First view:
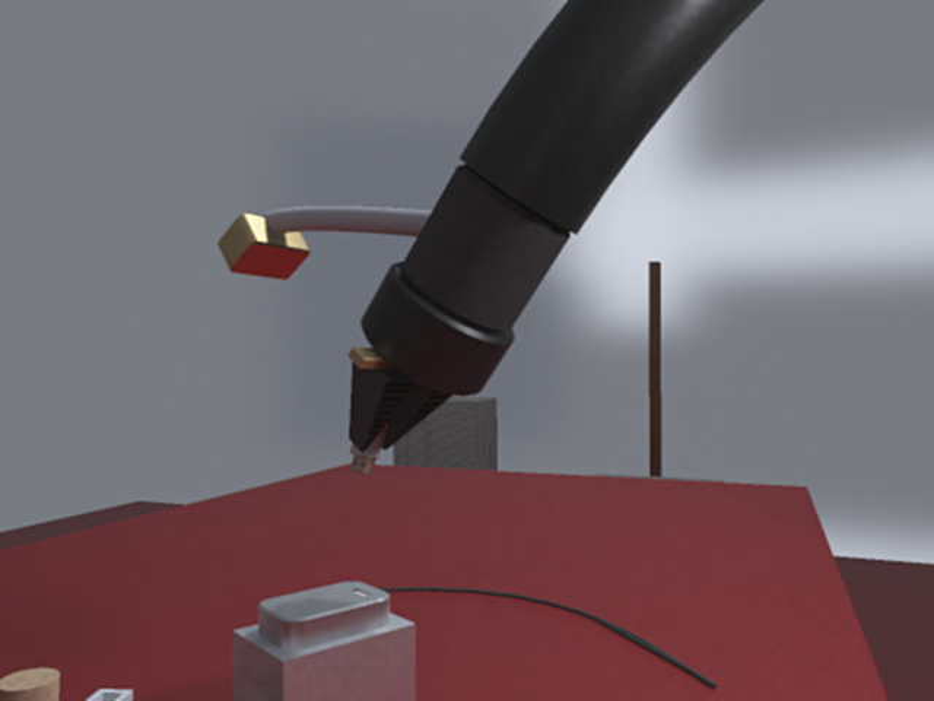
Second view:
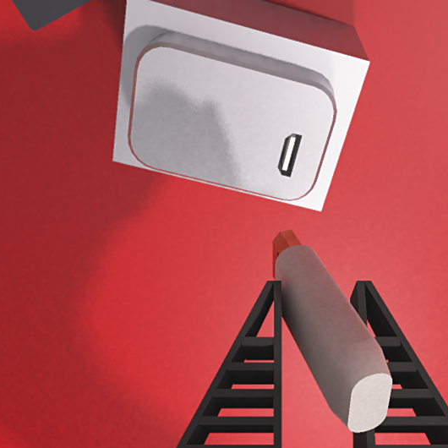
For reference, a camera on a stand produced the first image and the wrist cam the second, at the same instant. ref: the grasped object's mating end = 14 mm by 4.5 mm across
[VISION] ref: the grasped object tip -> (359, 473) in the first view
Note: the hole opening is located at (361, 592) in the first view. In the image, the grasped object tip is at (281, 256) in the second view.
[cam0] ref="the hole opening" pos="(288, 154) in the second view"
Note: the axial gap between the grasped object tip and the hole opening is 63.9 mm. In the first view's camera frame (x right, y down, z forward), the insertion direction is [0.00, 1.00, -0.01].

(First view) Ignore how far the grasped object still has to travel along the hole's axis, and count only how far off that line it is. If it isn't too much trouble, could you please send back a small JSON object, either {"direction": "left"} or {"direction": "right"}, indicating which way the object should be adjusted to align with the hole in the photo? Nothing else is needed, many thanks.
{"direction": "right"}
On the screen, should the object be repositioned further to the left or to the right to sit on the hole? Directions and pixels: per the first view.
It should be repositioned further to the right.
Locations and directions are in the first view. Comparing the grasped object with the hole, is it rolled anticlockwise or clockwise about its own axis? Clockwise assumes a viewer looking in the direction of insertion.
anticlockwise
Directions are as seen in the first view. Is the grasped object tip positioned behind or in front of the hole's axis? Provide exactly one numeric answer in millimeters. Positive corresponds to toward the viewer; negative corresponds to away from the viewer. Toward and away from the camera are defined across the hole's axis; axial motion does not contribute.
0.6
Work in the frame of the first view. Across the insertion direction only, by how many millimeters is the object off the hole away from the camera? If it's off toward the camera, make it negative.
-0.6 mm
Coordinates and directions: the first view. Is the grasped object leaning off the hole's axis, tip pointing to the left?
yes
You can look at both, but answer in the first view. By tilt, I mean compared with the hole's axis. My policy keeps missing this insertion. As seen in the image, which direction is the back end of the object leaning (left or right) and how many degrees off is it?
Right, 15 degrees
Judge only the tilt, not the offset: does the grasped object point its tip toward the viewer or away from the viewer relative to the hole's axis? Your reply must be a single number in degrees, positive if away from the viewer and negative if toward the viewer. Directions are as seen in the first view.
-13
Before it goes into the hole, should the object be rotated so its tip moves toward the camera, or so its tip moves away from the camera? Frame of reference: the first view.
It should be rotated so its tip moves away from the camera.
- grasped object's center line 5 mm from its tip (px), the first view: (361, 463)
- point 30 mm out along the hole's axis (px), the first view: (361, 536)
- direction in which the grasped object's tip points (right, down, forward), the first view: [-0.22, 0.94, -0.26]
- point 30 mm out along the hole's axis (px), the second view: (287, 195)
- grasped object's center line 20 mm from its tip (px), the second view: (312, 307)
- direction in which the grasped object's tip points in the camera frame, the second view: [-0.31, -0.59, 0.75]
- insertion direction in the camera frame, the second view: [0.02, -0.58, 0.81]
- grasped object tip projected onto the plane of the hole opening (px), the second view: (285, 154)
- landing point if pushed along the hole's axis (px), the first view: (359, 592)
